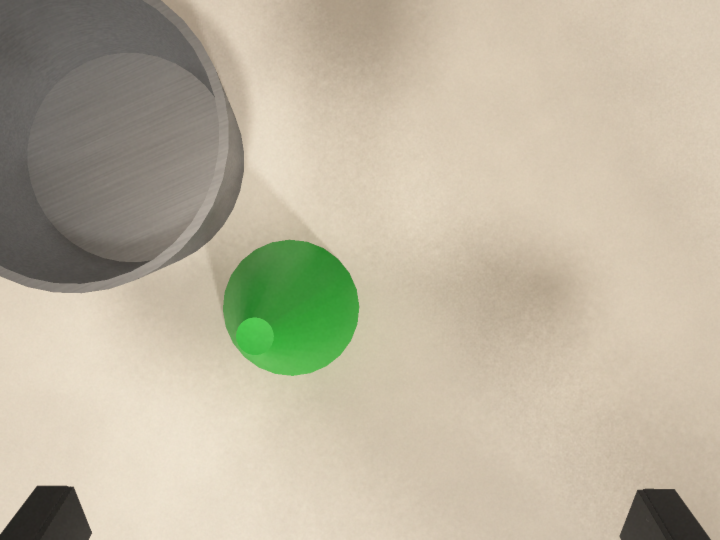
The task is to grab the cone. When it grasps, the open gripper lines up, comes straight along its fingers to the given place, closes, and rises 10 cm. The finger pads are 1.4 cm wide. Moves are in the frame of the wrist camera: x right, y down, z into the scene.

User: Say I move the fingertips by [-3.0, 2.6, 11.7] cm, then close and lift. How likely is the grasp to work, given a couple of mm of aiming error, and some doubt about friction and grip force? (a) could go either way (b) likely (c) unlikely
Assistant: c

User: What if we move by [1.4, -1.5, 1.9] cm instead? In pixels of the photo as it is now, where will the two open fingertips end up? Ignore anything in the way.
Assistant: [187, 407] and [639, 409]

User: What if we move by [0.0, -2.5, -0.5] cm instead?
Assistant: [70, 391] and [640, 393]

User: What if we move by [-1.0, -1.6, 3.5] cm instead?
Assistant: [118, 389] and [517, 390]

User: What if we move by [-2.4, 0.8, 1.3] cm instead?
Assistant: [10, 515] and [489, 517]
